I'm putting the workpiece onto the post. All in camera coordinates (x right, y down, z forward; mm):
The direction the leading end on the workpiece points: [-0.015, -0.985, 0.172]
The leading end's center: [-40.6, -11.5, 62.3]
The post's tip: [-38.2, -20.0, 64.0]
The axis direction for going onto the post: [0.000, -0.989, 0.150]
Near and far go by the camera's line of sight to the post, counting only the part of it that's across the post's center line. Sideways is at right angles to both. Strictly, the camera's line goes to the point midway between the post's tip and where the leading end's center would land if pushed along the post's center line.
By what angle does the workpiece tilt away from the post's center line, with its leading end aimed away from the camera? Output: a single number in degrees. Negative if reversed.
2
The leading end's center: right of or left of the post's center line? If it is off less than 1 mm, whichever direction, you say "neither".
left
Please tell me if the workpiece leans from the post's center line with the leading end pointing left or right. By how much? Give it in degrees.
0°
